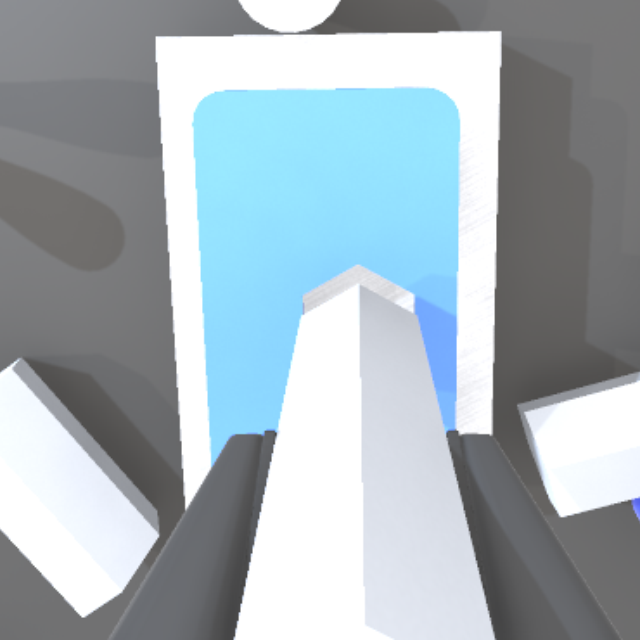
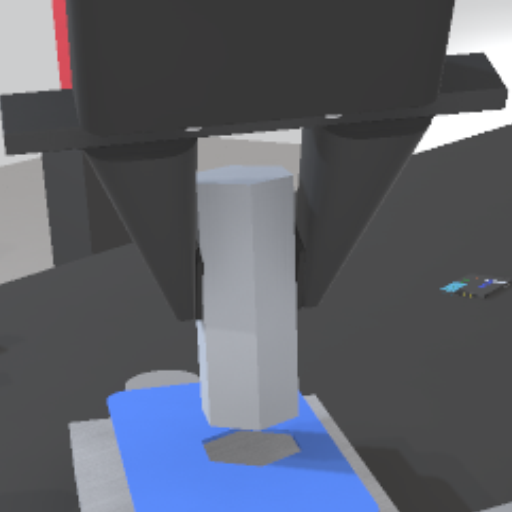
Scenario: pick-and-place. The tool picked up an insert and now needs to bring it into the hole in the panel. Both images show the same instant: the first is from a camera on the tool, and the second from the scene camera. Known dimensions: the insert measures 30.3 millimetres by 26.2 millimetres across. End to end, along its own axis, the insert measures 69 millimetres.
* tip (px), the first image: [359, 347]
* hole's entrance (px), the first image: [358, 325]
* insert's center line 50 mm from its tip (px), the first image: [362, 561]
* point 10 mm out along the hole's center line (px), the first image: [359, 348]
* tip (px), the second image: [249, 412]
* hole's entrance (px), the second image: [251, 445]
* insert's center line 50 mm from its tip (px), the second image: [242, 245]
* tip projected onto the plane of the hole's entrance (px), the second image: [250, 444]
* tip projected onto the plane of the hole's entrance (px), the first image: [359, 323]
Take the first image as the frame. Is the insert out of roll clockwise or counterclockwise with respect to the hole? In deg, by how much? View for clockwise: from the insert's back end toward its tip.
0°
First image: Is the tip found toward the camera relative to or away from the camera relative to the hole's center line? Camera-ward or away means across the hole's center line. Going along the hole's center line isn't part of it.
toward
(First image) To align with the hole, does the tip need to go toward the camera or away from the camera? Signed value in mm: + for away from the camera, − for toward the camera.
1
